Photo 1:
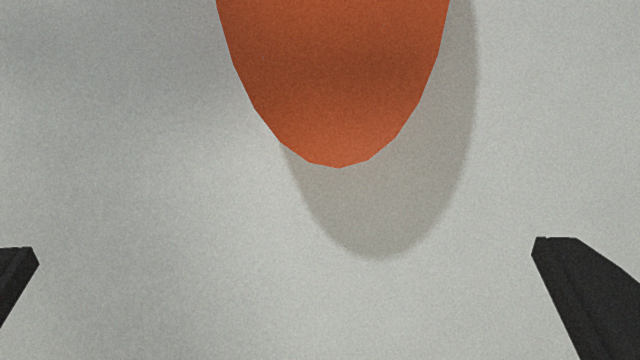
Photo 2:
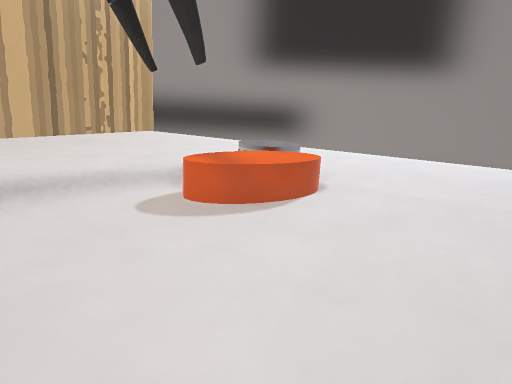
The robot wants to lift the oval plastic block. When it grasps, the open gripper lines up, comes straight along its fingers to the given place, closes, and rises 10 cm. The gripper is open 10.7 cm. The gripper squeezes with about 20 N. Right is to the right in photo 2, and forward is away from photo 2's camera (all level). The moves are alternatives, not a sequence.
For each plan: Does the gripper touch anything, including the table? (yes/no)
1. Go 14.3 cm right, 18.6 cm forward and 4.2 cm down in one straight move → no
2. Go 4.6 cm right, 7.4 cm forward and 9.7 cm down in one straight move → yes
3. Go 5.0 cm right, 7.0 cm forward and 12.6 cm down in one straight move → yes
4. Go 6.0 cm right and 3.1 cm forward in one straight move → no
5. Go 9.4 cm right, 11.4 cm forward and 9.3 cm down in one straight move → yes
